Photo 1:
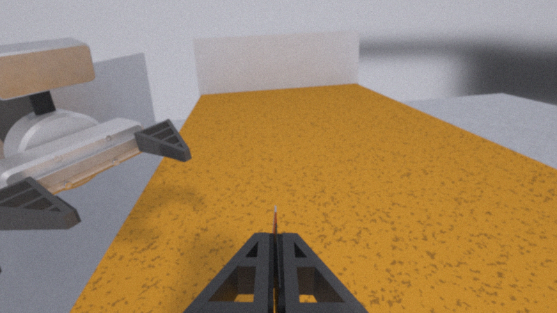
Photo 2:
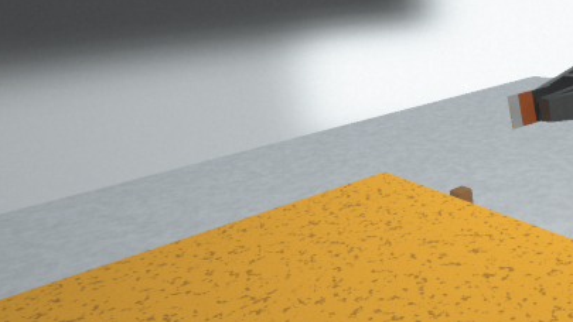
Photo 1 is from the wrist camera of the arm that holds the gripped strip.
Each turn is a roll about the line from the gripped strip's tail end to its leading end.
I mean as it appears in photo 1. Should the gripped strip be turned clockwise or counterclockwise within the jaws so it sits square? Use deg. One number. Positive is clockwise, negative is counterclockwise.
-4
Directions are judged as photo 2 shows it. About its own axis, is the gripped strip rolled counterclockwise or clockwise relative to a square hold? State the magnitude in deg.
counterclockwise, 4°
